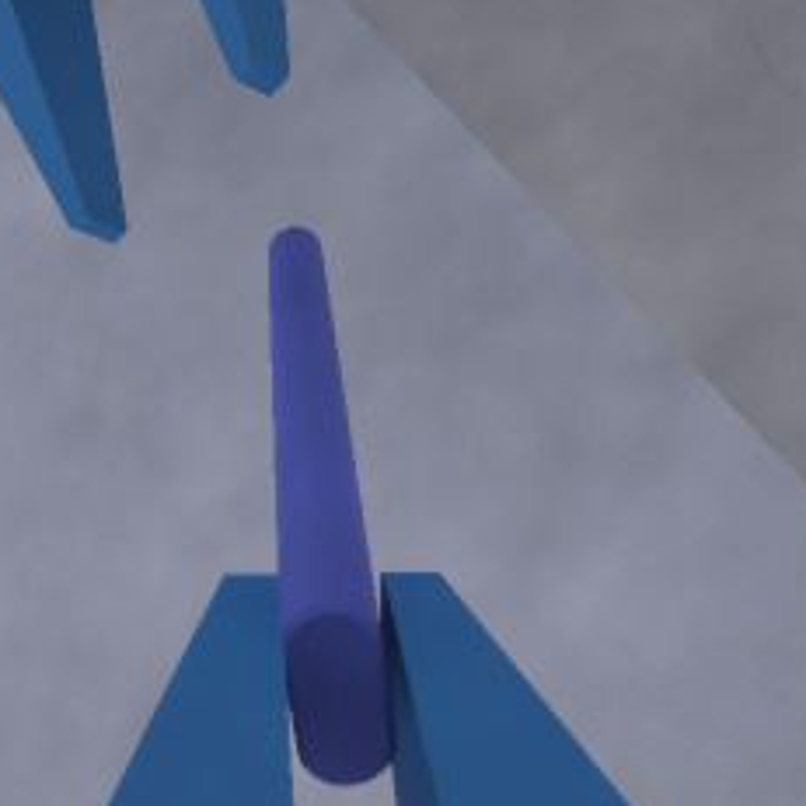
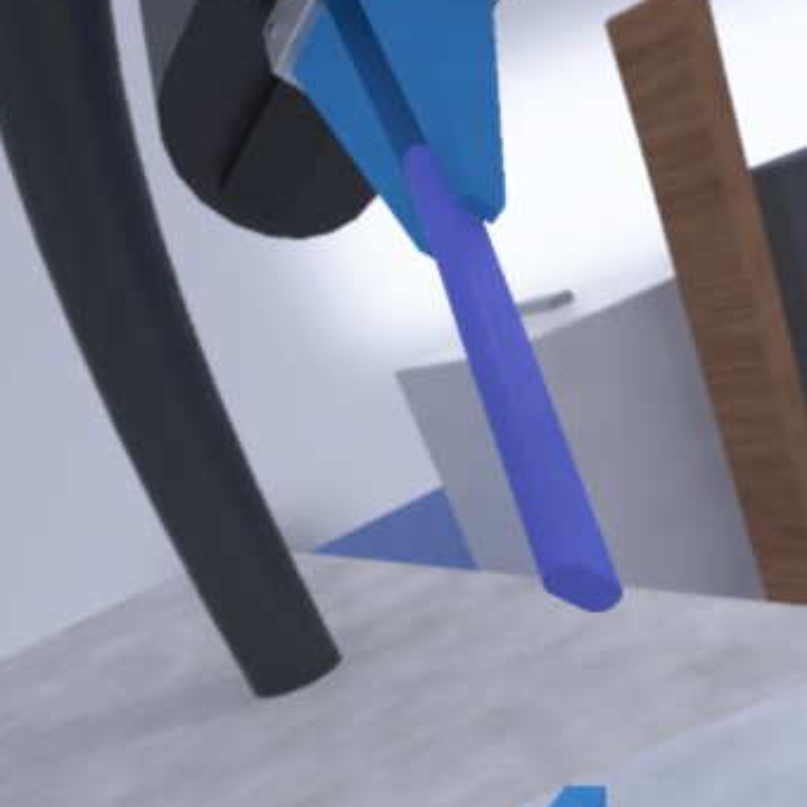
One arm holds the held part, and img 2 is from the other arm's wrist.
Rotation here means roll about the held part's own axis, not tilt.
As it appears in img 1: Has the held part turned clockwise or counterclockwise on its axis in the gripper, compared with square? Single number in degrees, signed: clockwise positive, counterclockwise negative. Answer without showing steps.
-8

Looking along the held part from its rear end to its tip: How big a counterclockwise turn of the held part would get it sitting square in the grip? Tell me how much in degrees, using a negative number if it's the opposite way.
-8

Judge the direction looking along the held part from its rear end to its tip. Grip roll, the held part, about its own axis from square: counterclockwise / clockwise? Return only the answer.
Counterclockwise

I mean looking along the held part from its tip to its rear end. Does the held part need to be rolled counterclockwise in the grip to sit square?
Yes
